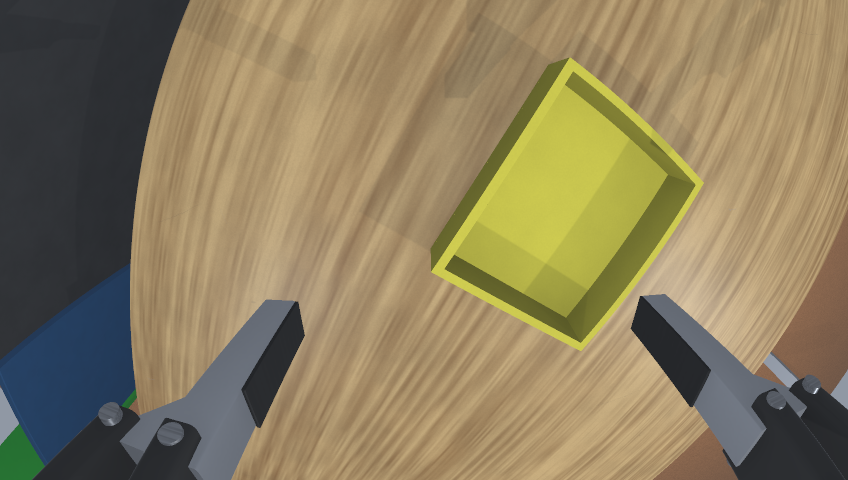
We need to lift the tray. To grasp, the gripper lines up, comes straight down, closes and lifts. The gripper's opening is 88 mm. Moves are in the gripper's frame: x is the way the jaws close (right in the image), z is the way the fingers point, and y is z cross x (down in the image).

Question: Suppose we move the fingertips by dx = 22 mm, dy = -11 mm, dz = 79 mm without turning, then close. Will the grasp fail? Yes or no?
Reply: No

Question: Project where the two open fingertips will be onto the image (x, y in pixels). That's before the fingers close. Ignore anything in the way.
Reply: (404, 199) and (594, 201)

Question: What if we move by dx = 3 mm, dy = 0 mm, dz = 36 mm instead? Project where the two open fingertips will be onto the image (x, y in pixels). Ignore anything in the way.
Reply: (343, 261) and (594, 260)

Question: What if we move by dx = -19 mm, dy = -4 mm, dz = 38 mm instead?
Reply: (283, 249) and (535, 249)

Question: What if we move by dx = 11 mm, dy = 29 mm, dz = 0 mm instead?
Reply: (357, 402) and (638, 386)
